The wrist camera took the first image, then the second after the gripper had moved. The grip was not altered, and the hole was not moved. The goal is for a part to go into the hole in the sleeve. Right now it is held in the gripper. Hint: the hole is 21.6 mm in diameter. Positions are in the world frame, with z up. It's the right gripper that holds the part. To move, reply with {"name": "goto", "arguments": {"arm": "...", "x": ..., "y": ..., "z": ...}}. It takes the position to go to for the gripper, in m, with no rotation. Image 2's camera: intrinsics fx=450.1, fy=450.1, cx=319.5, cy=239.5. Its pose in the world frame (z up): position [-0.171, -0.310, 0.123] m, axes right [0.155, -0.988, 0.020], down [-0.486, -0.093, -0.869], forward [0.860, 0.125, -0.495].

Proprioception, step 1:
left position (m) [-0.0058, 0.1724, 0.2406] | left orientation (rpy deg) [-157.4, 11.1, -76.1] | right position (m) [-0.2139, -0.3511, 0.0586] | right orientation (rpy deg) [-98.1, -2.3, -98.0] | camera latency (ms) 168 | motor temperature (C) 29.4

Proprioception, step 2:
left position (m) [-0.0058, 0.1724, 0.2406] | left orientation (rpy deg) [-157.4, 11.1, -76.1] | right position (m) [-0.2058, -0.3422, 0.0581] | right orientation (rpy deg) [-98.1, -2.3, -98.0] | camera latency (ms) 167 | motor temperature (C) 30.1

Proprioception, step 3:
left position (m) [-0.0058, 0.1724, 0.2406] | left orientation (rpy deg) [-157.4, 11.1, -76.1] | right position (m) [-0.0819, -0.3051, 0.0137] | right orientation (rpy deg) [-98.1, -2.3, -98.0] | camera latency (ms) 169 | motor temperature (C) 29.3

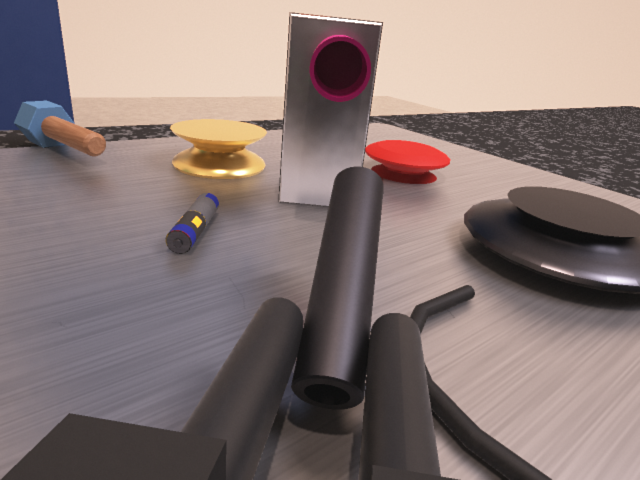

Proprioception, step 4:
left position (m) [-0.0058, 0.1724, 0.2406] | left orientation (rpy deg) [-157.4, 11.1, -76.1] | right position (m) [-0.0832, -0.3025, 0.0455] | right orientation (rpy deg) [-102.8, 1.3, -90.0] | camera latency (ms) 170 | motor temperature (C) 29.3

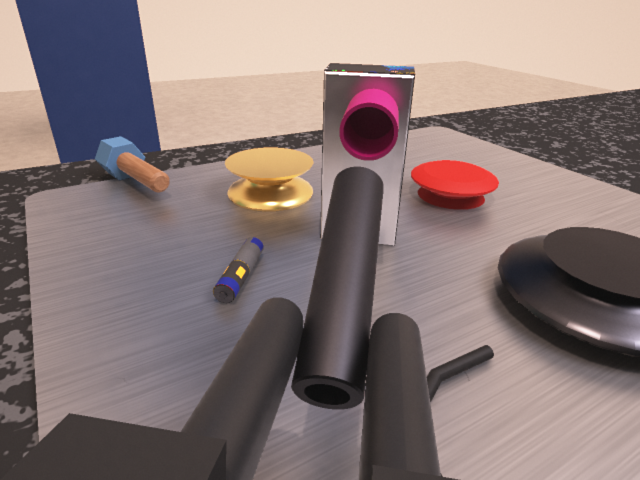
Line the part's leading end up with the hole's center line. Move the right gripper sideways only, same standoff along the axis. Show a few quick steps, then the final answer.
Now at [-0.0832, -0.3025, 0.0455]
Move by [0.0000, -0.0001, 0.0054]
x: -0.0832 + 0.0000 = -0.0832
y: -0.3025 - 0.0001 = -0.3026
z: 0.0455 + 0.0054 = 0.0509
So: {"name": "goto", "arguments": {"arm": "right", "x": -0.0832, "y": -0.3026, "z": 0.0509}}
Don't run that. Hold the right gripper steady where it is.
{"name": "goto", "arguments": {"arm": "right", "x": -0.0832, "y": -0.3025, "z": 0.0455}}
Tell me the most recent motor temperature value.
29.3 C
